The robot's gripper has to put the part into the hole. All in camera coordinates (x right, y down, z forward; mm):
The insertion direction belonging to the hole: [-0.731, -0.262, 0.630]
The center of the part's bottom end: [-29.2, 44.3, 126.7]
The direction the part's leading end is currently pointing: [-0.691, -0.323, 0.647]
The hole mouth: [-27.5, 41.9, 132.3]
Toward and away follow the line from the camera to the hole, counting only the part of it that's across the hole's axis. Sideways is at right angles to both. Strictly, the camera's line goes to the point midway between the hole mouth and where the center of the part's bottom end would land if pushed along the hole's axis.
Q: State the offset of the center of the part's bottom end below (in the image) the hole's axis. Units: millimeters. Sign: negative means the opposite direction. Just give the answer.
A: 4.8

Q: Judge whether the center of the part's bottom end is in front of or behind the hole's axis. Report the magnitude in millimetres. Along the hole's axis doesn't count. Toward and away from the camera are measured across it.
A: 2.9 mm in front

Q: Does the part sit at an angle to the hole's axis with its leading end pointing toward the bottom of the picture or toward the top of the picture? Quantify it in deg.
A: 4 deg up
